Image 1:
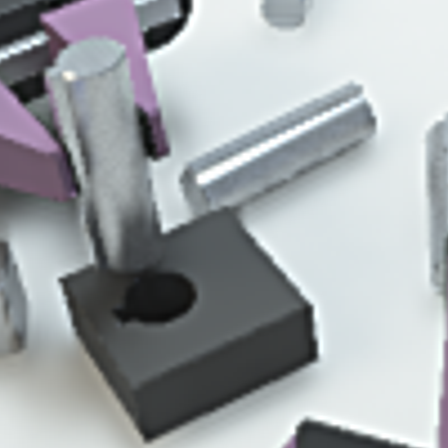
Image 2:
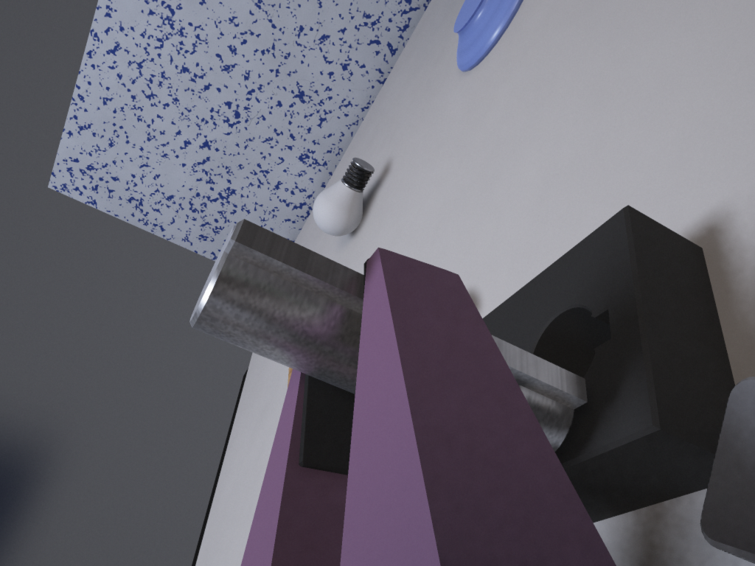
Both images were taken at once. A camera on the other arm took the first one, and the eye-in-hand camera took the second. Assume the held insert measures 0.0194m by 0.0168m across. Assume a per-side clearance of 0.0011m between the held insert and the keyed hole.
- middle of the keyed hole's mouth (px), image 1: (159, 297)
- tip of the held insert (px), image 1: (133, 251)
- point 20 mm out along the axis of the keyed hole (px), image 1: (146, 238)
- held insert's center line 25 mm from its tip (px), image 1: (116, 176)
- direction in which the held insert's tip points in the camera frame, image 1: [0.02, 0.71, 0.70]
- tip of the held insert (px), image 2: (543, 417)
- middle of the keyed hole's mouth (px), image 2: (560, 351)
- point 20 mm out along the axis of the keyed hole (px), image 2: (473, 310)
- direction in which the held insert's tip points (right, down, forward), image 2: [0.87, 0.41, 0.27]
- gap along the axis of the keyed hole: 4.0 mm
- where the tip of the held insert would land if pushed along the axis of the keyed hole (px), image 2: (561, 425)
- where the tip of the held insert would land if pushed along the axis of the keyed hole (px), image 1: (136, 263)
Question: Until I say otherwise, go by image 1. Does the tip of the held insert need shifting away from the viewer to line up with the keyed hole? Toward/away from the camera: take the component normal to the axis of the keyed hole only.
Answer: no
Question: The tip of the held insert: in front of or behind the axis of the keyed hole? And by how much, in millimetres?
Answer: 14.9 mm behind
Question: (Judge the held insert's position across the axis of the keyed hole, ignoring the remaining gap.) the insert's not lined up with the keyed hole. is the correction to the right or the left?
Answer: to the right
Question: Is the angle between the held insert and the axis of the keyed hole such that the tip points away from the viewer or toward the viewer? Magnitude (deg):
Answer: 0°
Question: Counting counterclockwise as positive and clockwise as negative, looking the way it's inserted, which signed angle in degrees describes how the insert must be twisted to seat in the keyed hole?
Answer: -2°
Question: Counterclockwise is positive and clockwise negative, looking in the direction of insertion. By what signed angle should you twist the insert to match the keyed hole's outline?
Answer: -2°
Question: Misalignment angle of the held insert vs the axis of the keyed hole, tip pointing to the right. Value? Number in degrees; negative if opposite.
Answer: 0
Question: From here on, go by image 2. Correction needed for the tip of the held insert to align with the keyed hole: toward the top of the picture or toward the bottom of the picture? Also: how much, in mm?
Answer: 12.2 mm up
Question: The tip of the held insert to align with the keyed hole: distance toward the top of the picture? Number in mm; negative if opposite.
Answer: 12.2
